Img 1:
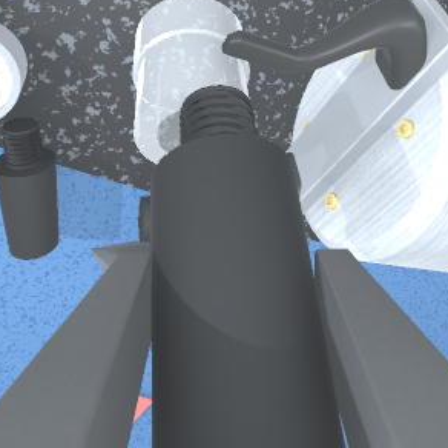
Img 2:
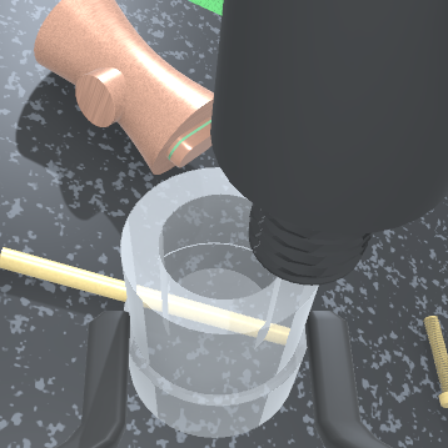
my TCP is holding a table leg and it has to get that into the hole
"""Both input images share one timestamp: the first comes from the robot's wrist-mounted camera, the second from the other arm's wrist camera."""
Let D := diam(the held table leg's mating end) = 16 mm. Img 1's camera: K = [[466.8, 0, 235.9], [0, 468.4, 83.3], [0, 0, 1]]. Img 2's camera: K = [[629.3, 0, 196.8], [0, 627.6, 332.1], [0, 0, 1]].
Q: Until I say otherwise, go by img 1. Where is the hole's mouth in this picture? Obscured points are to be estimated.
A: (194, 134)
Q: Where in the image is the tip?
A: (216, 109)
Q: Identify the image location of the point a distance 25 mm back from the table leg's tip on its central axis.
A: (226, 211)
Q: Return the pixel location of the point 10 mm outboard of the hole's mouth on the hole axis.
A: (196, 169)
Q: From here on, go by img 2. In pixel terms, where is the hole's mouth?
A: (223, 244)
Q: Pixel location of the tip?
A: (305, 238)
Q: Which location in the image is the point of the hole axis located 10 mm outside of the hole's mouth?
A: (227, 195)
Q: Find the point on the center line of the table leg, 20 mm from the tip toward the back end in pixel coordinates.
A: (337, 124)
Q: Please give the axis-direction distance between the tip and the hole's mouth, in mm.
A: 1.8
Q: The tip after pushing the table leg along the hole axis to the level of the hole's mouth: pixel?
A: (303, 246)
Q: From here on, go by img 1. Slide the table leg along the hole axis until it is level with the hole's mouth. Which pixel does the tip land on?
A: (215, 104)
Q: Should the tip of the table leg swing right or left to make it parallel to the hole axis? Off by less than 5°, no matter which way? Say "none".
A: none
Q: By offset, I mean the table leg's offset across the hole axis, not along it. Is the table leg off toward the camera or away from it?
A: toward
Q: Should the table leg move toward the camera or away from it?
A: away
